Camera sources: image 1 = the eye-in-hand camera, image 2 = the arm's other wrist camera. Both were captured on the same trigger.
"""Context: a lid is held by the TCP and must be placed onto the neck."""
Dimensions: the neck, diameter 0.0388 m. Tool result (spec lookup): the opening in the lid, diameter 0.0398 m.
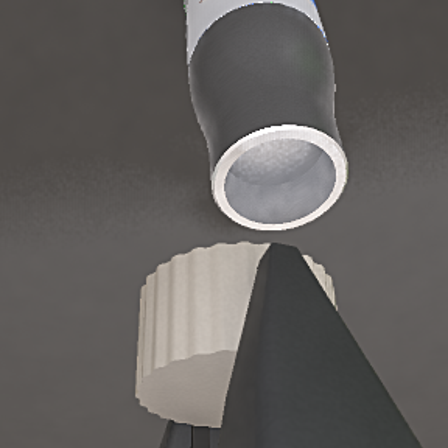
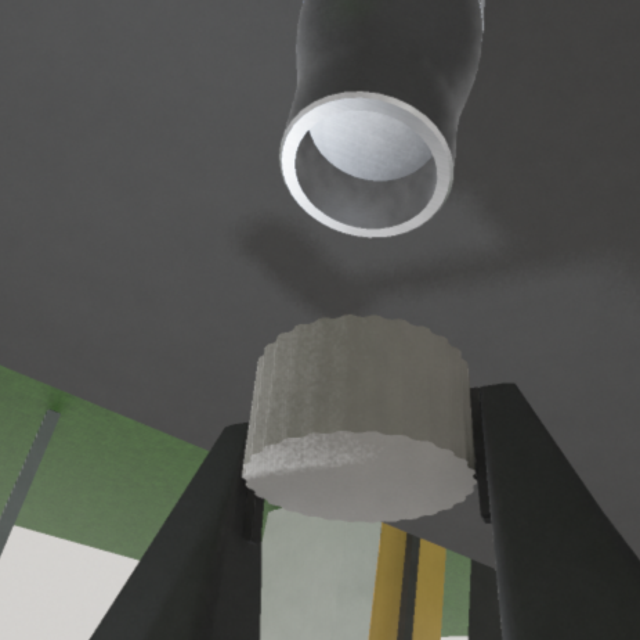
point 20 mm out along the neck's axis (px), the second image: (353, 242)
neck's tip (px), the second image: (365, 175)
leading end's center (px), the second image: (363, 380)
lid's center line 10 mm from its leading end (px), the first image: (238, 338)
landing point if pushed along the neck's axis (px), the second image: (385, 230)
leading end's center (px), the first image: (237, 299)
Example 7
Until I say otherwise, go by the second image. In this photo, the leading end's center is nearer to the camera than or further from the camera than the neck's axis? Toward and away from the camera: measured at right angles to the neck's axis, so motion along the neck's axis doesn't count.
further
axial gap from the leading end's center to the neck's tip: 42.9 mm
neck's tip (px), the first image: (280, 184)
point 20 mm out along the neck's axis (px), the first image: (289, 237)
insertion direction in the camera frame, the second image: [0.13, -0.86, 0.49]
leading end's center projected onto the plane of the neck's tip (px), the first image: (224, 173)
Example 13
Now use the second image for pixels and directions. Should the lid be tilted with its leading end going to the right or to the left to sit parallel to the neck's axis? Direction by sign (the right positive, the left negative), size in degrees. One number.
5
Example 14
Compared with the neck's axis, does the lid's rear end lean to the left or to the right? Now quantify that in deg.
right, 5 degrees
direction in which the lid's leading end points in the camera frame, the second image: [0.03, -0.86, 0.51]
